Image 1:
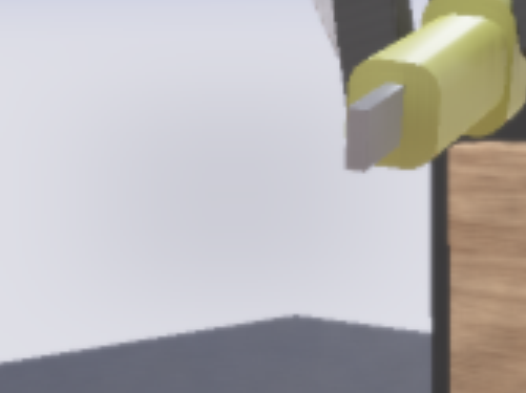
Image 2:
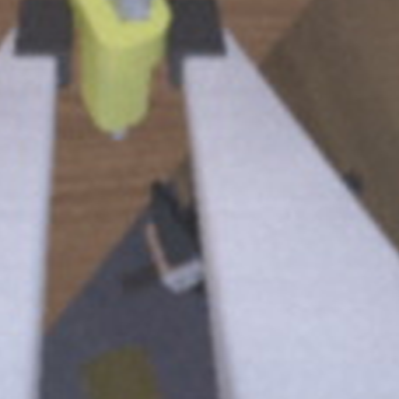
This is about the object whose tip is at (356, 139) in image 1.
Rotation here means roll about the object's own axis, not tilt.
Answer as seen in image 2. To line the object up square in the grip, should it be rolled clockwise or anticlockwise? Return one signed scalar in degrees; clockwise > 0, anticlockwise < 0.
24
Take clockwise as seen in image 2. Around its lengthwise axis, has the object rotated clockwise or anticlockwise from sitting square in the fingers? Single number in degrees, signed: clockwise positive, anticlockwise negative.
-24
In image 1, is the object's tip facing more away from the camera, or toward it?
toward
